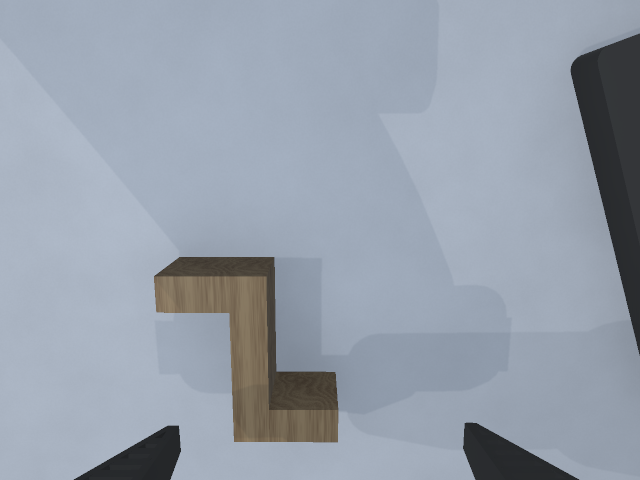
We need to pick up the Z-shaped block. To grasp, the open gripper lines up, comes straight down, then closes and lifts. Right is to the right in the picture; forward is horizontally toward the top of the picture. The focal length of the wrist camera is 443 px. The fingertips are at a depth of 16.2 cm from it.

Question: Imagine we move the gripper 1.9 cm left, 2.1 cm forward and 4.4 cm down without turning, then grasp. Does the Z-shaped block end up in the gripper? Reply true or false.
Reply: true

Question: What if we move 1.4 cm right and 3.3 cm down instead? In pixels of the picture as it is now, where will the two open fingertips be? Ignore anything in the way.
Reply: (234, 391) and (471, 389)

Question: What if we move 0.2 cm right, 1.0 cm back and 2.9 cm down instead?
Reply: (207, 417) and (445, 414)

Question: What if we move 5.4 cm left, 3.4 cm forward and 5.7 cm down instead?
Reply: (98, 299) and (316, 297)

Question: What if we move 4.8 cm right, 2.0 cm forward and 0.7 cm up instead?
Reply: (309, 398) and (612, 395)
